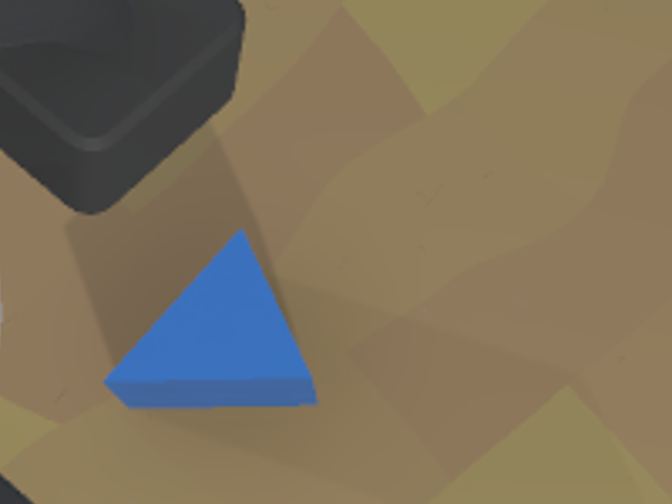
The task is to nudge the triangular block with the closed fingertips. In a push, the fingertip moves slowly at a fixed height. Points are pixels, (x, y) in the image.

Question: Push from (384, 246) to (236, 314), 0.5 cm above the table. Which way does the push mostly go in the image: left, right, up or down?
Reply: left

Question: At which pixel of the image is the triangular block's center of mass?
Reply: (226, 345)

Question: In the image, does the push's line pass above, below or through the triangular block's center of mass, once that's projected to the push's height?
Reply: Above it

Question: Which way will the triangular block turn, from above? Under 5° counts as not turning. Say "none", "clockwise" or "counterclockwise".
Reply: counterclockwise
